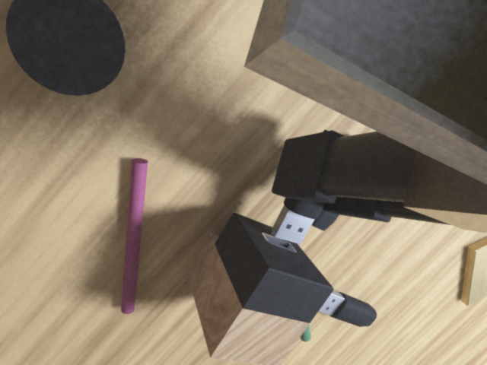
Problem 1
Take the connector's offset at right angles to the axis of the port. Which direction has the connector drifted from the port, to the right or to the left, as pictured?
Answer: It has drifted to the right.
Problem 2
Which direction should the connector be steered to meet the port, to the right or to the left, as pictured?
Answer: It should be steered to the left.
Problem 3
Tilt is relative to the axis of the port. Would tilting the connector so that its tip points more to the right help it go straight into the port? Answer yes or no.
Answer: no
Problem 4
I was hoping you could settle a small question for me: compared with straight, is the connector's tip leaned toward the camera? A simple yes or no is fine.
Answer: No
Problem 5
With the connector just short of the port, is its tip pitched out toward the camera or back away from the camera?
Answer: Back away from the camera
